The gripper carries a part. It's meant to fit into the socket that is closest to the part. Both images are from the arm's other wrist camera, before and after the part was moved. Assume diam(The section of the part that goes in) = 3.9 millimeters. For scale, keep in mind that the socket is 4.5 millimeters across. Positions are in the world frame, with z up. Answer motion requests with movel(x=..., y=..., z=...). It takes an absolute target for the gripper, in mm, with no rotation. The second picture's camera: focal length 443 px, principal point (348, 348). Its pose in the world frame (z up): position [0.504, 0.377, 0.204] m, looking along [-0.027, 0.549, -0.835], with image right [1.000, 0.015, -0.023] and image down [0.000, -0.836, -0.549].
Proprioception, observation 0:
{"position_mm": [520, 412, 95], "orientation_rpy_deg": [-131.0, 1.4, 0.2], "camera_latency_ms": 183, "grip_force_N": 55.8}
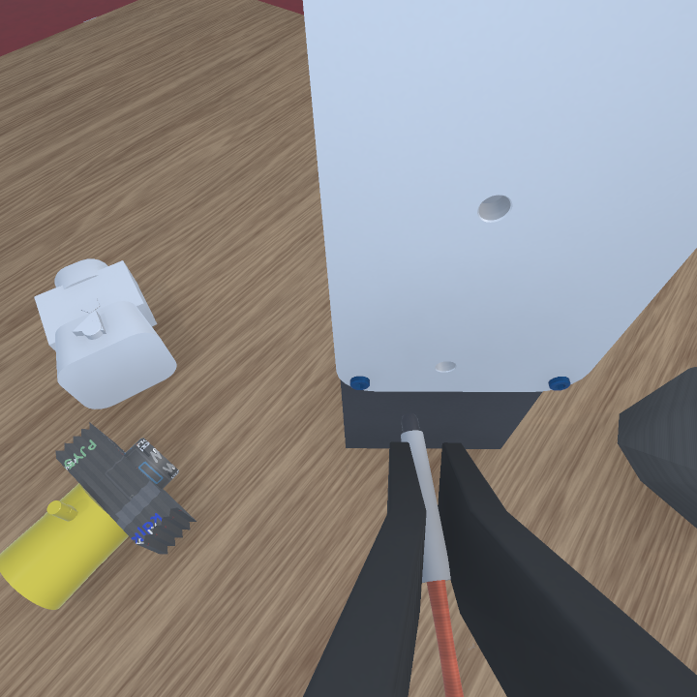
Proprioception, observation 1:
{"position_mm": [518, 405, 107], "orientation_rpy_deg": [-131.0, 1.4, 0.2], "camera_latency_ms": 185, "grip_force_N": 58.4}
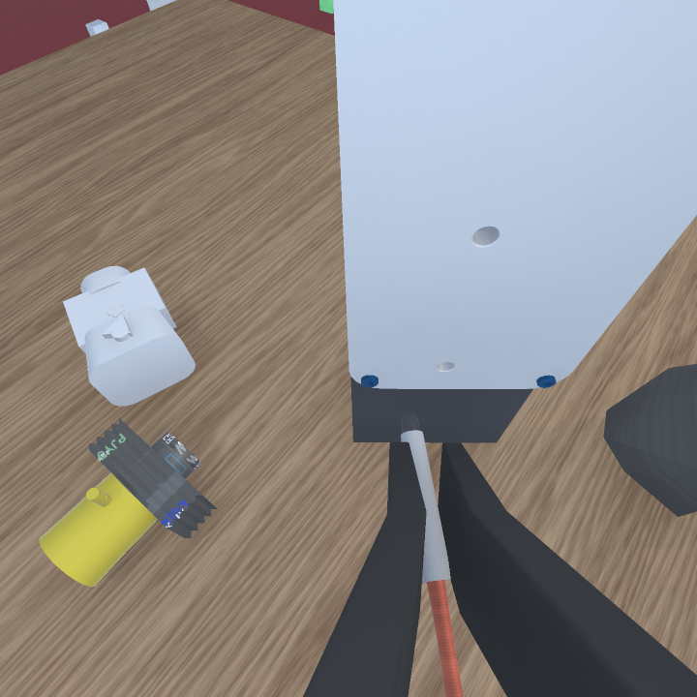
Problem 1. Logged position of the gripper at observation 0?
[520, 412, 95]
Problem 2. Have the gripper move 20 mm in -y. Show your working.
Now at [518, 405, 107]
Move by [0, -20, 0]
x: 518 + 0 = 518
y: 405 - 20 = 385
z: 107 + 0 = 107
Answer: movel(x=518, y=385, z=107)
